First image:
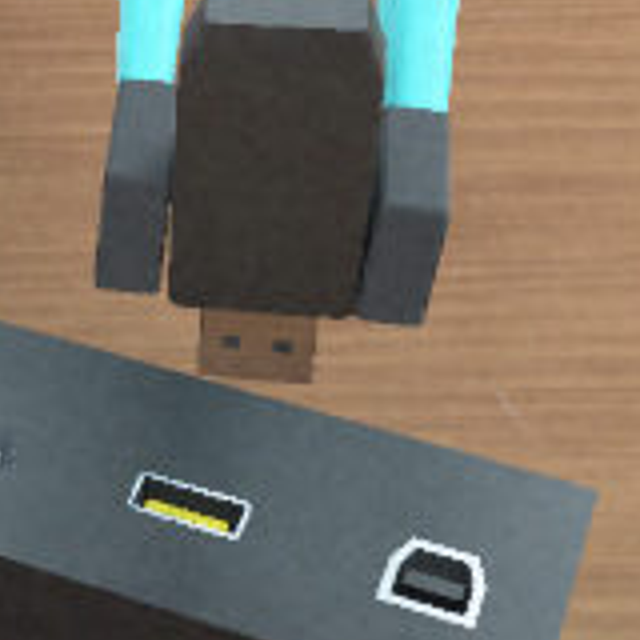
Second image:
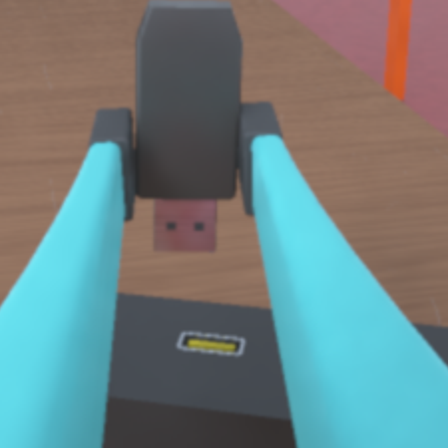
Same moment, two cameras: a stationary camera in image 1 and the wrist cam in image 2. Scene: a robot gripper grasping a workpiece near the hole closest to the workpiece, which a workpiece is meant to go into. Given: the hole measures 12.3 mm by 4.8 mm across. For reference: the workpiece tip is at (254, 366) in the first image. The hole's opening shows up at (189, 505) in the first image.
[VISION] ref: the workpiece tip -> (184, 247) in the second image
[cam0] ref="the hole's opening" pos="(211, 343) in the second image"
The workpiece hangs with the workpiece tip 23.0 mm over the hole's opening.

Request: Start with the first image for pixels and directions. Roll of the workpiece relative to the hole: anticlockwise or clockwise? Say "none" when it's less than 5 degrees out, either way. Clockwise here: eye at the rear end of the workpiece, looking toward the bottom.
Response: Anticlockwise
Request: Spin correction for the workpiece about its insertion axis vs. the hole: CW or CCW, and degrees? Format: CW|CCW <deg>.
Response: CW 13
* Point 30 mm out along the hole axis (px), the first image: (210, 321)
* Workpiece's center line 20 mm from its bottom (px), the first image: (267, 229)
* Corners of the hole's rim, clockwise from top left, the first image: (144, 475), (247, 506), (235, 536), (131, 504)
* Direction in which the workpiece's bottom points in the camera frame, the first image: [0.10, 0.70, 0.71]
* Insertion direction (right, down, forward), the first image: [0.06, 0.70, 0.71]
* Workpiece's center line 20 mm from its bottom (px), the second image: (186, 151)
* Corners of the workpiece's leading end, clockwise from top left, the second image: (153, 241), (214, 241), (215, 253), (153, 252)
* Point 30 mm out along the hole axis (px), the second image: (210, 211)
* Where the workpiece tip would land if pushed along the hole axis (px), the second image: (185, 347)
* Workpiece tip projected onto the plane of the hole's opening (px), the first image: (235, 504)
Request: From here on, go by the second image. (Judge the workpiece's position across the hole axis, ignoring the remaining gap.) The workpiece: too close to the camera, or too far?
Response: Too close
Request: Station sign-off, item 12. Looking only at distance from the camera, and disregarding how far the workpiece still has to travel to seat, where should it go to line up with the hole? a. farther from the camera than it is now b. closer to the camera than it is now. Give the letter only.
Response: a
